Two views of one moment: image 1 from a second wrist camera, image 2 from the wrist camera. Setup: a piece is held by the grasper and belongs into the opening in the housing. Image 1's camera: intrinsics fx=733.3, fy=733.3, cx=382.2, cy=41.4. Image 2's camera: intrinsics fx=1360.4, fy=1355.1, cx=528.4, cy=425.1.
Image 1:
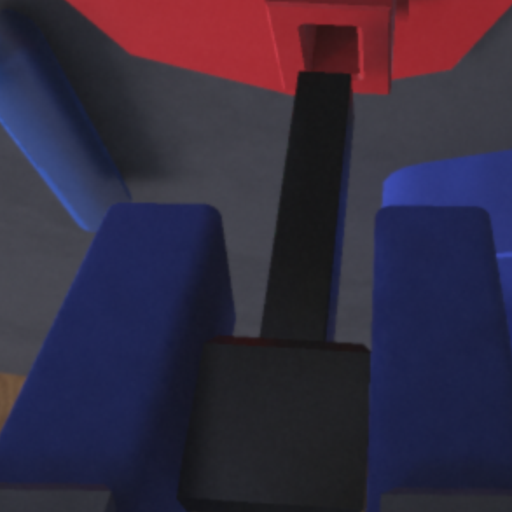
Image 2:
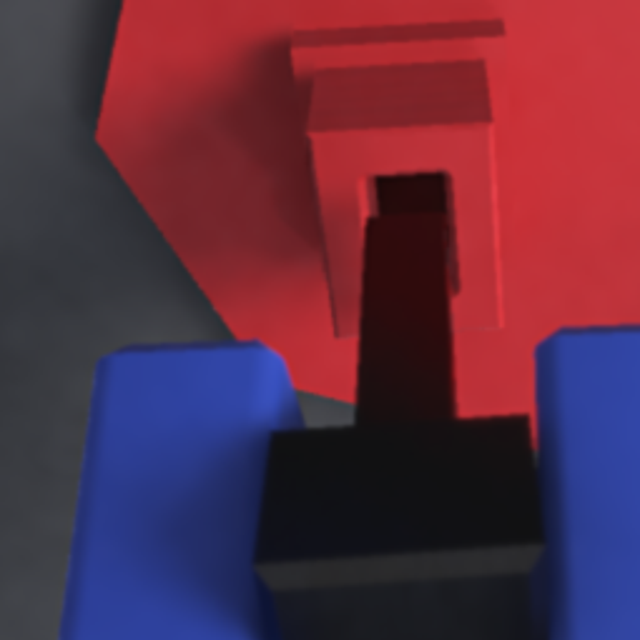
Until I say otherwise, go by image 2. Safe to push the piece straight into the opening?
Yes. It's lined up and straight, so slide it straight in.
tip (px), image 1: (327, 96)
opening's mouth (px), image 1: (332, 53)
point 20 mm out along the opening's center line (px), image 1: (315, 197)
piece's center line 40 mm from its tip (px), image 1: (285, 459)
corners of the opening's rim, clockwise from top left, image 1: (302, 26), (356, 28), (359, 78), (310, 76)
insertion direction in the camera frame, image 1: [0.06, -0.82, 0.57]
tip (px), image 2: (410, 274)
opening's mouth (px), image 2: (410, 237)
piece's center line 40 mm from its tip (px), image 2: (411, 610)
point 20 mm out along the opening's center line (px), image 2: (410, 364)
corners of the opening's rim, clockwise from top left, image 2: (364, 179), (444, 174), (453, 292), (377, 297)
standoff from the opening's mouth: 6.5 mm
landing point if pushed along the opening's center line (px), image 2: (410, 237)
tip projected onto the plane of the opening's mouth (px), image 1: (332, 53)
